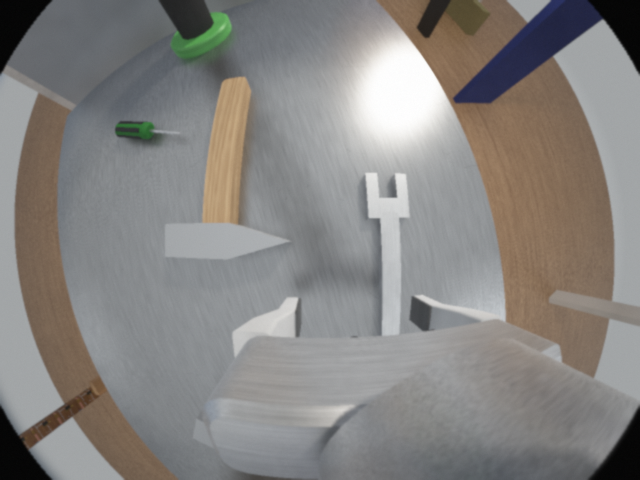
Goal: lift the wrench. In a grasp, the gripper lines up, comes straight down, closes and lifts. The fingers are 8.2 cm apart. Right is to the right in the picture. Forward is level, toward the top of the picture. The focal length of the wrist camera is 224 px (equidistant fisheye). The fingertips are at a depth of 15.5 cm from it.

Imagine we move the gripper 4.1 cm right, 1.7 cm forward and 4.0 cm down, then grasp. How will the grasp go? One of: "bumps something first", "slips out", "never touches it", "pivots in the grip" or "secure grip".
secure grip

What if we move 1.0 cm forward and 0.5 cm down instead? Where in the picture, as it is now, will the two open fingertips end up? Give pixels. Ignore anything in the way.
(301, 295) and (408, 293)

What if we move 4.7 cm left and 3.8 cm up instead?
(218, 326) and (361, 332)

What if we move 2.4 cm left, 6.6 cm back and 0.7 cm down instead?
(275, 379) and (372, 378)

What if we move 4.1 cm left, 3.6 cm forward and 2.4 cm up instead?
(232, 264) and (367, 267)
